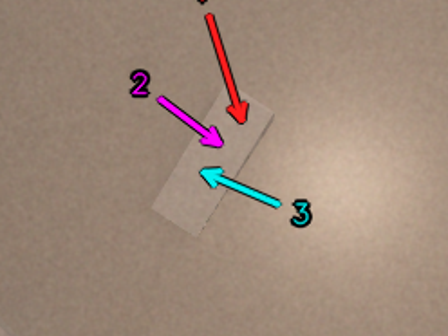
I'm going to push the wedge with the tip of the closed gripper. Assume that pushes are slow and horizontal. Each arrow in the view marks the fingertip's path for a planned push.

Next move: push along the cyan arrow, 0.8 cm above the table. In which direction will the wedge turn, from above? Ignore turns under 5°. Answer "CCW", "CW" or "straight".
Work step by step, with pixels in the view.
The push goes from [277, 204] to [203, 172].
In the view, it goes mostly left.
The center of mass is at [222, 145].
The push's line passes below the center of mass.
Pushing left, below the center of mass, turns it clockwise.
Answer: CW
